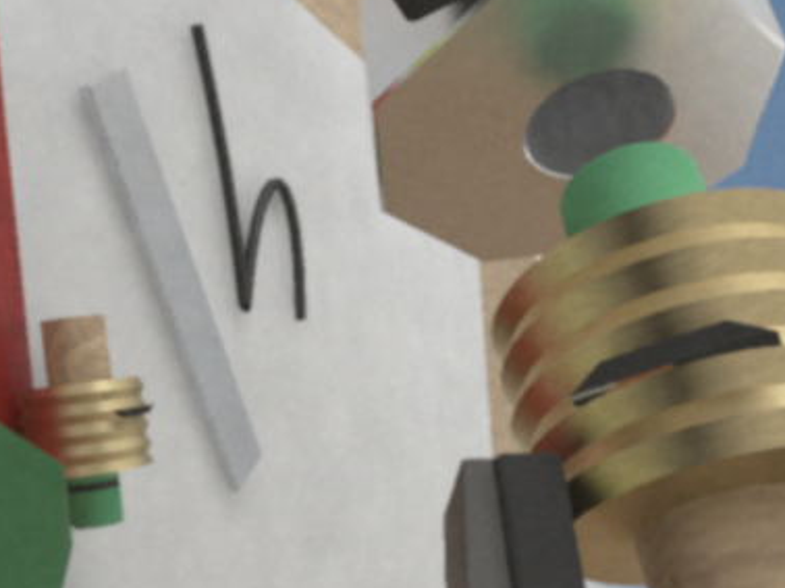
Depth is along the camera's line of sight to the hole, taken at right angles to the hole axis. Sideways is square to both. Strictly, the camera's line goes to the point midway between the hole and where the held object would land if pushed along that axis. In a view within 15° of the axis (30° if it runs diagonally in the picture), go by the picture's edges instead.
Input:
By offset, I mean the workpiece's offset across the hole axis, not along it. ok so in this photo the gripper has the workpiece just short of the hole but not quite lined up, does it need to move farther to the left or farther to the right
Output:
farther to the left
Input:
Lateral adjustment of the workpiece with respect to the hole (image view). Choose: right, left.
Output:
Left
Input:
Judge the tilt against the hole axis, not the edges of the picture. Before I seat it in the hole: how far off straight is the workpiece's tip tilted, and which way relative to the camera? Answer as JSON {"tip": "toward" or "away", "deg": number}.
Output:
{"tip": "toward", "deg": 2}
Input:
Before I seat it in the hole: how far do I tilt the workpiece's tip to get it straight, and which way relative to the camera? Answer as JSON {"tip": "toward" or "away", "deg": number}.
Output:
{"tip": "away", "deg": 2}
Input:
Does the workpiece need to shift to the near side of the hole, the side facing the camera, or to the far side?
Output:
far
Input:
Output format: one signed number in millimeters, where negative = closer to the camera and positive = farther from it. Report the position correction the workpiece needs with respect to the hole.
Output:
2.3
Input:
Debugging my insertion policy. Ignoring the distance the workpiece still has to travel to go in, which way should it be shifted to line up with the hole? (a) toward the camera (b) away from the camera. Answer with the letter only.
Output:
b
